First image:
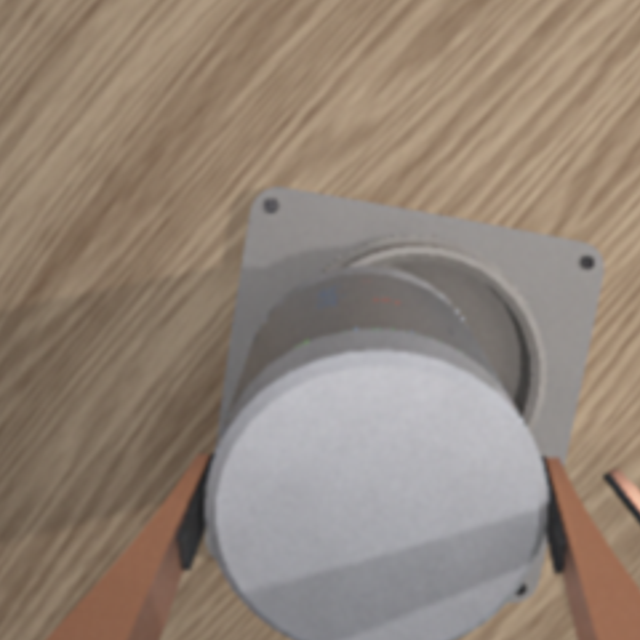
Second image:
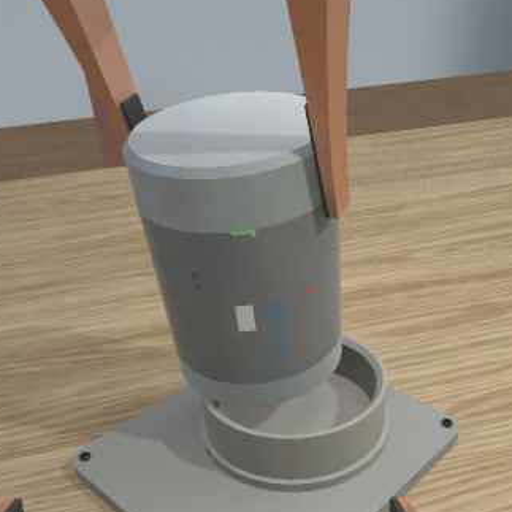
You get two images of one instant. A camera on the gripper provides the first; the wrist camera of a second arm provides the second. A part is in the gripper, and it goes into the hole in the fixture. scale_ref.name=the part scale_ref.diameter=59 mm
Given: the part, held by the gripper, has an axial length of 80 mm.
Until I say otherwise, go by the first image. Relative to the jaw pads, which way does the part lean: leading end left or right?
Left
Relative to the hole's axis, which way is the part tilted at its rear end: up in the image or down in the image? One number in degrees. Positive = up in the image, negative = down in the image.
-6
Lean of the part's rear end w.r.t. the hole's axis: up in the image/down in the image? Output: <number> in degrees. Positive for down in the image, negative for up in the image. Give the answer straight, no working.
+6
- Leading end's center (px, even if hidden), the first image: (363, 379)
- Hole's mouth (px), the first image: (417, 378)
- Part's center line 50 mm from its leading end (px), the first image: (371, 454)
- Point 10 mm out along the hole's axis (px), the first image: (420, 386)
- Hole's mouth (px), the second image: (292, 375)
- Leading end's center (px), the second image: (261, 354)
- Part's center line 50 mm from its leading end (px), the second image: (243, 228)
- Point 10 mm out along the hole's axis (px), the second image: (291, 352)
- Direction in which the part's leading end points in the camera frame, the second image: [0.09, 0.71, 0.70]
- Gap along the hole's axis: 4 mm
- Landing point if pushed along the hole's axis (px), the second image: (261, 363)
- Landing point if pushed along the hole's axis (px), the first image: (363, 376)
